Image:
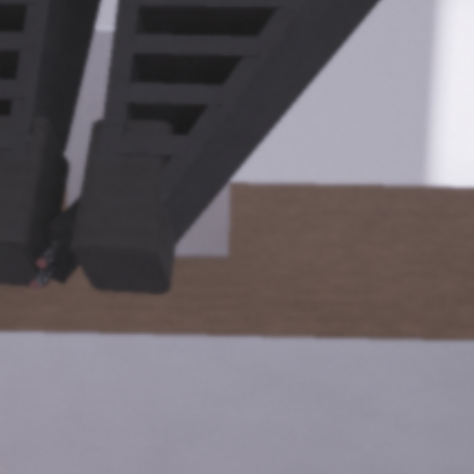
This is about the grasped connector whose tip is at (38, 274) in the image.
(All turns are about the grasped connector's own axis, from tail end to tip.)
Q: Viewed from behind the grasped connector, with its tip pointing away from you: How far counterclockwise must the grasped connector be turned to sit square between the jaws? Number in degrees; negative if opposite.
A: -18
